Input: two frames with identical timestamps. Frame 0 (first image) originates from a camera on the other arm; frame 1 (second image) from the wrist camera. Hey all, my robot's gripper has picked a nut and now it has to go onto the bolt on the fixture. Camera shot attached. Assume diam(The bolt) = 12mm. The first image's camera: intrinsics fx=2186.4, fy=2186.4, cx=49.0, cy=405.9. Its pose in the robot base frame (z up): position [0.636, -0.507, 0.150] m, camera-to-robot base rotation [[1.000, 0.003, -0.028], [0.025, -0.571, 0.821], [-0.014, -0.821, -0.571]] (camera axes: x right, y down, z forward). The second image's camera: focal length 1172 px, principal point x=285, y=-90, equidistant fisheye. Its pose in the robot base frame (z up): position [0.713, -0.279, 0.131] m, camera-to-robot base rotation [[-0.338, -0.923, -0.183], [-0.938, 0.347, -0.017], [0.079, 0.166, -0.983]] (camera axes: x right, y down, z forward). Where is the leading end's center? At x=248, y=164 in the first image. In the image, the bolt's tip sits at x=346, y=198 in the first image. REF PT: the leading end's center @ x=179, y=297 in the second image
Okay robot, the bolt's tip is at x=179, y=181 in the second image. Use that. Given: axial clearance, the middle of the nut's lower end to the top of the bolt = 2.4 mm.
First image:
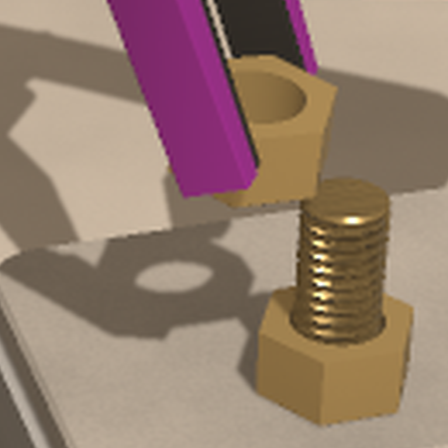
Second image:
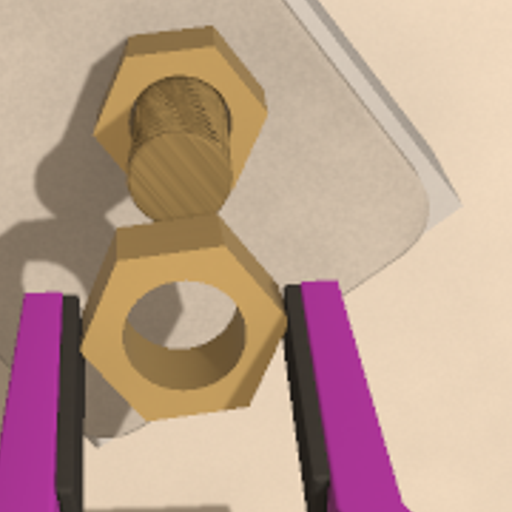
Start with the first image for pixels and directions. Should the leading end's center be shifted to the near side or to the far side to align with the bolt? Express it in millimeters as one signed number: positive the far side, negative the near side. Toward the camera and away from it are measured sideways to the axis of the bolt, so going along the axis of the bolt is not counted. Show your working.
The first image: leading end at x=248, y=164, bolt at x=346, y=198
The second image: leading end at x=179, y=297, bolt at x=179, y=181
Let g be the gap along the axis, d the offset away from the first image's camera, and s the offset to the right in the first image
s ≈ -12.8 mm
In the first image it looks 3.7 mm out along the axis: 0.87 g + 0.49 d + 0.01 s = 3.7
In the second image it looks 0.3 mm across the axis (right is positive): -0.96 d - 0.29 s = 0.3
Solving: g = 2.4 mm, d = 3.6 mm
Final answer: -3.6
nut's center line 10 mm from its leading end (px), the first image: x=255, y=97
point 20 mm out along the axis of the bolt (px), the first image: x=356, y=56
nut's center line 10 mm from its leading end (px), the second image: x=184, y=336
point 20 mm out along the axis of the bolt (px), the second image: x=177, y=262
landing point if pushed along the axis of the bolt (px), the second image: x=179, y=288
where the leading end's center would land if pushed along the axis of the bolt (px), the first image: x=247, y=179
